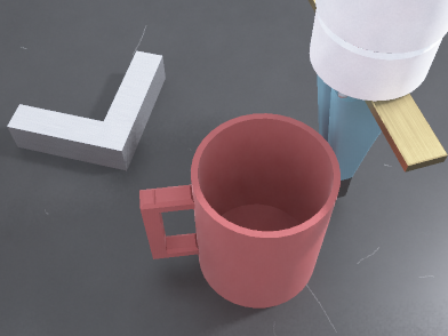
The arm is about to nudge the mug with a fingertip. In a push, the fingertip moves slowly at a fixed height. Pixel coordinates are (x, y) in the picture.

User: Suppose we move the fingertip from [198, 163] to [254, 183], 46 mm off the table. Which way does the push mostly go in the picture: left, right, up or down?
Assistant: right

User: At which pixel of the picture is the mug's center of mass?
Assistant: [249, 223]

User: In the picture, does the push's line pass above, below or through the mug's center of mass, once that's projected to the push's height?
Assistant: Above it

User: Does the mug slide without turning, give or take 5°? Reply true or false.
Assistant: false
